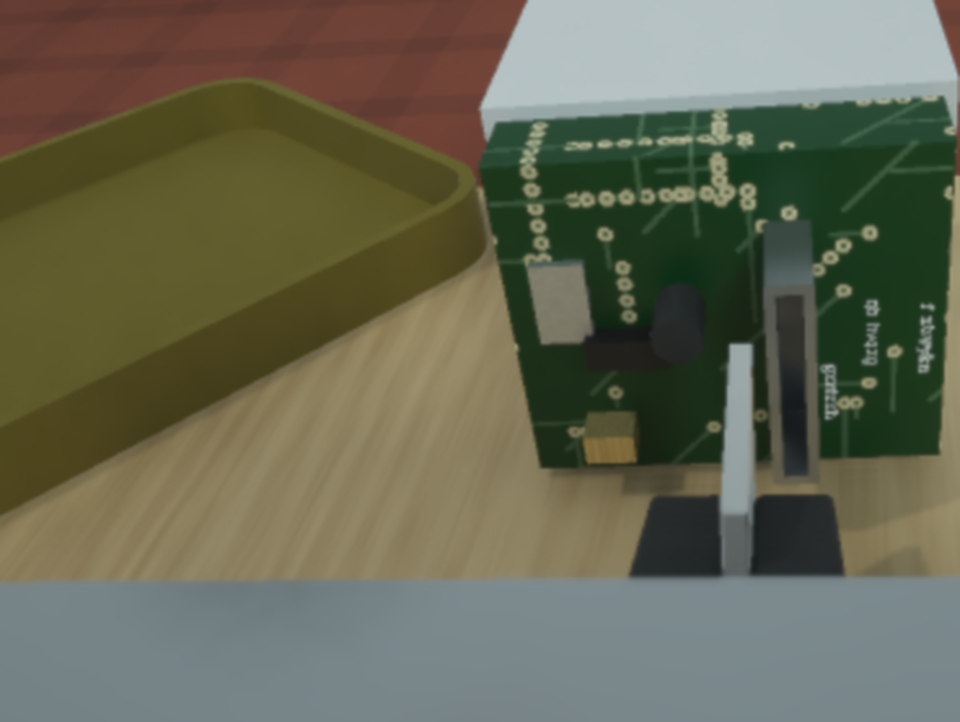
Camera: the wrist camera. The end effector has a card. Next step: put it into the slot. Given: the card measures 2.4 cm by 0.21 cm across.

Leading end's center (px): [743, 450]
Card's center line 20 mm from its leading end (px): [740, 557]
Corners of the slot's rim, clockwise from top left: [775, 296], [803, 294], [808, 476], [783, 476]
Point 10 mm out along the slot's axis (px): [795, 448]
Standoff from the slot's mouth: 10.7 mm
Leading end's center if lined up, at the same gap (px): [795, 453]
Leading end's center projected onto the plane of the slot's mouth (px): [744, 388]
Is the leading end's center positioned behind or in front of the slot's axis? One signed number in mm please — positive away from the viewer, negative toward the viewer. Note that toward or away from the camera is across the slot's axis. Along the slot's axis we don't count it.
-0.5
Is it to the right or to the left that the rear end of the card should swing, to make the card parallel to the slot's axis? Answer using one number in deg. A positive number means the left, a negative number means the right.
0.0
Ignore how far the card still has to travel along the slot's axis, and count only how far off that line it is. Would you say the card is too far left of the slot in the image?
Yes
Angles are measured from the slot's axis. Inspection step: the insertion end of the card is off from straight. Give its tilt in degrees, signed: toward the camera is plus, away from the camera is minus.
-10.9°
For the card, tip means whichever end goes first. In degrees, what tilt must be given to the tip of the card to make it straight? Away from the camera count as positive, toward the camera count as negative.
-10.9°
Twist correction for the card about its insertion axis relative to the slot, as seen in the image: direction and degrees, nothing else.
counterclockwise 1.6°
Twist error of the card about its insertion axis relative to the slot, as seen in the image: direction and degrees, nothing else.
clockwise 1.6°
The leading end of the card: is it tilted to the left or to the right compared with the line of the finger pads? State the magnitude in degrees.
Left, 0.2°
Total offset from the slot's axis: 5.3 mm
